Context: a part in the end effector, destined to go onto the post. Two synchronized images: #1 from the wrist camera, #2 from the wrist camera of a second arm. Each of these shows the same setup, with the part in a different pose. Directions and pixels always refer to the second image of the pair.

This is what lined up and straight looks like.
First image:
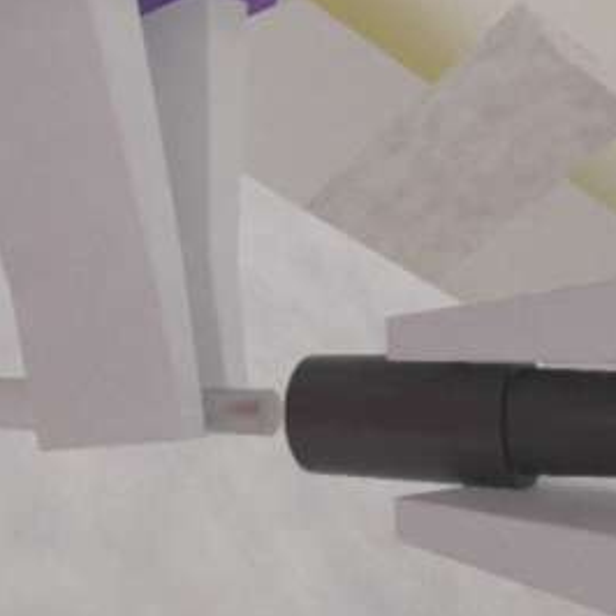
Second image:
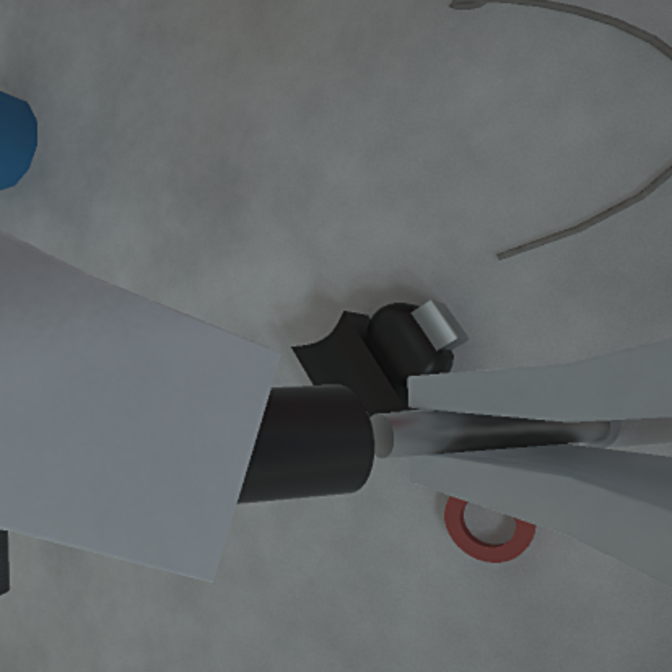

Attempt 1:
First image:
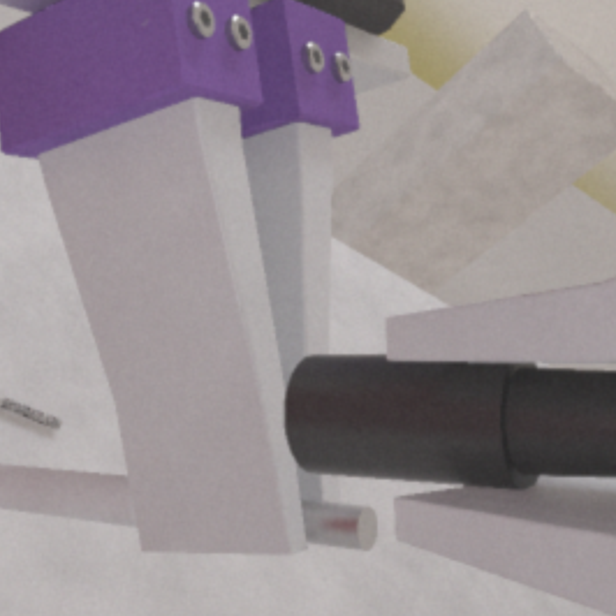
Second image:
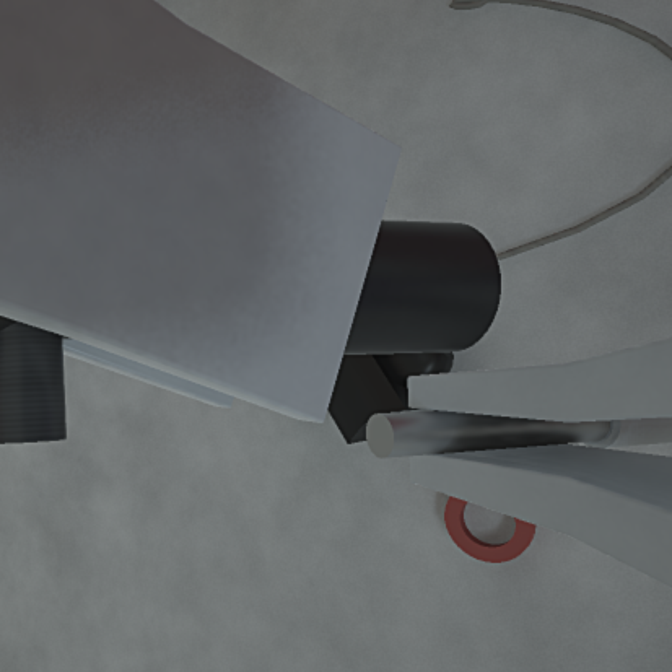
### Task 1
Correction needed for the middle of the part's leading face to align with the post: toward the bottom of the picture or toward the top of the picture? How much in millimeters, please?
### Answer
15.9 mm down

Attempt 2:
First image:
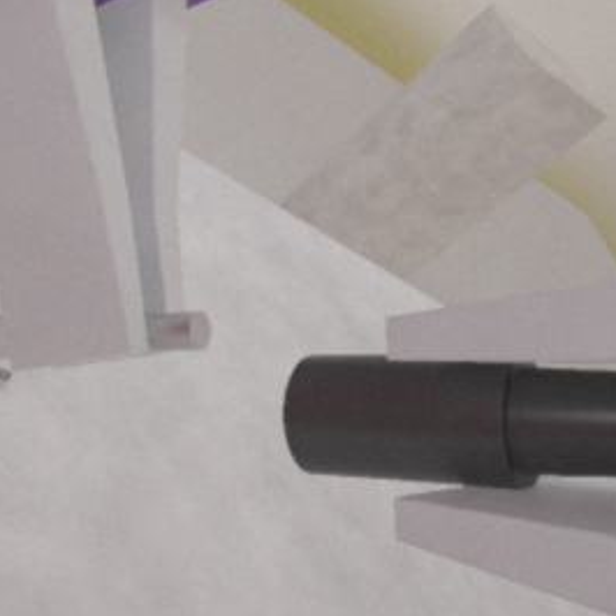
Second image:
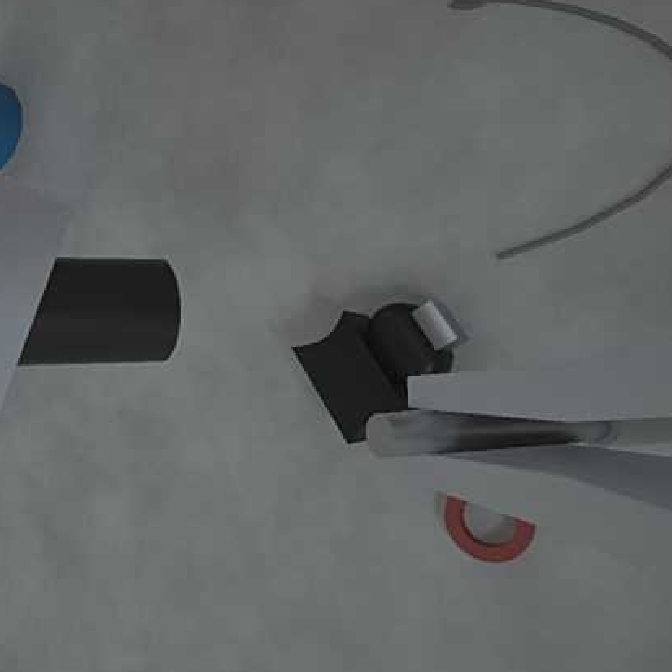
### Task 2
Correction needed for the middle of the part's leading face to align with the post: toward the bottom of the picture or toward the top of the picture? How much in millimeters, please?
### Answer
16.4 mm down

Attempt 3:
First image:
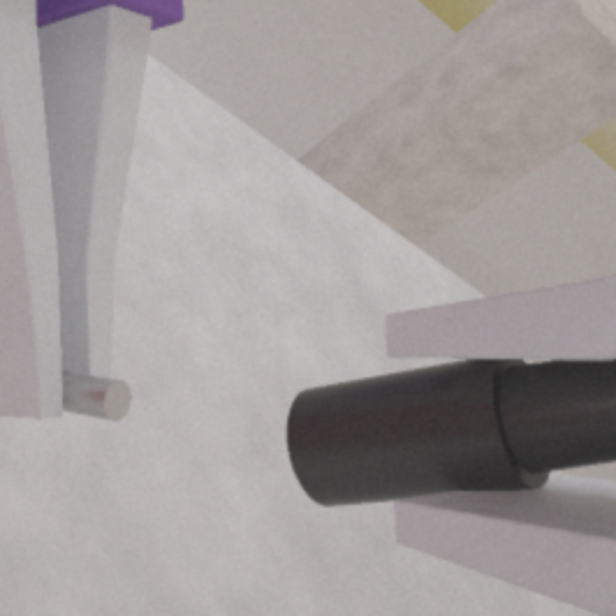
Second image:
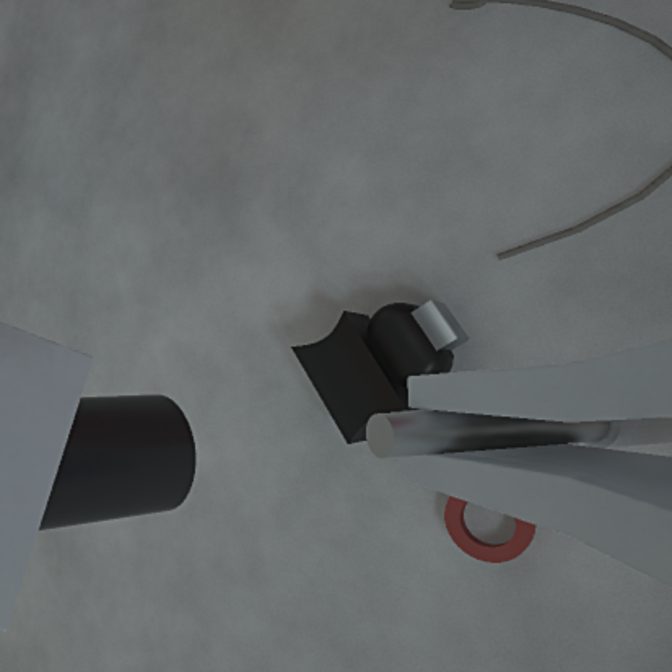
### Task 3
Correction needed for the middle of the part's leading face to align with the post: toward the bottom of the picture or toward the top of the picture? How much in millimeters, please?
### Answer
0.1 mm up

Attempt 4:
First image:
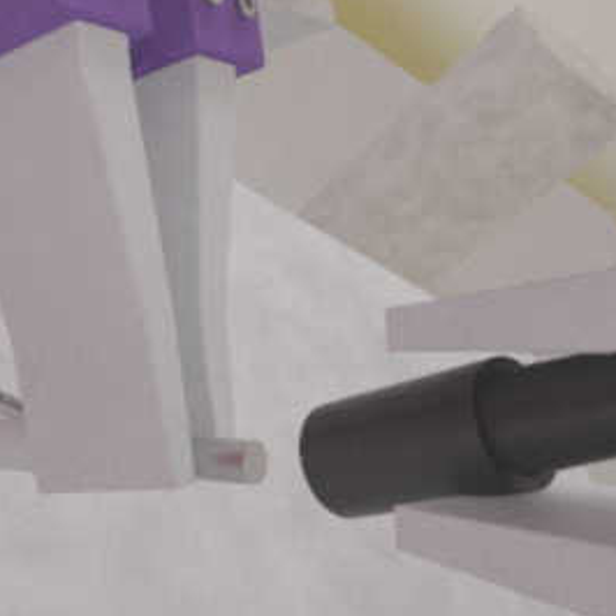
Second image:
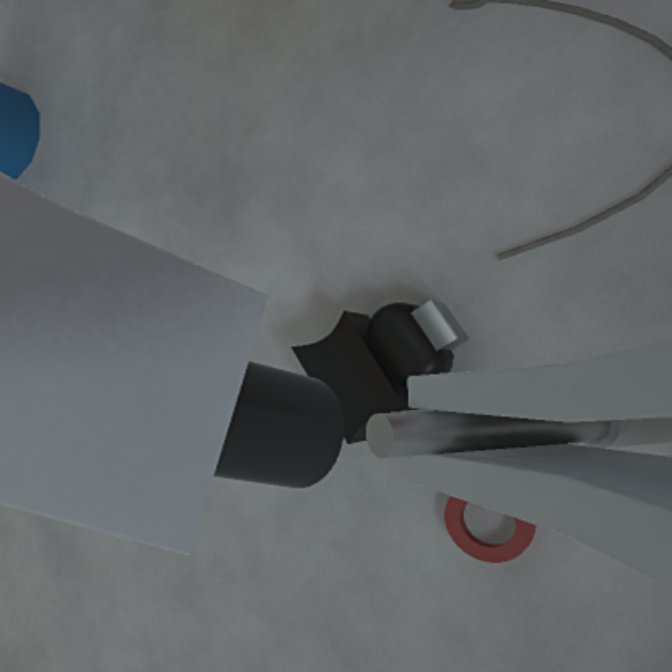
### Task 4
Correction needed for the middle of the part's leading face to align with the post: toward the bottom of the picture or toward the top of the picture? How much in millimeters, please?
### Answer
1.0 mm down
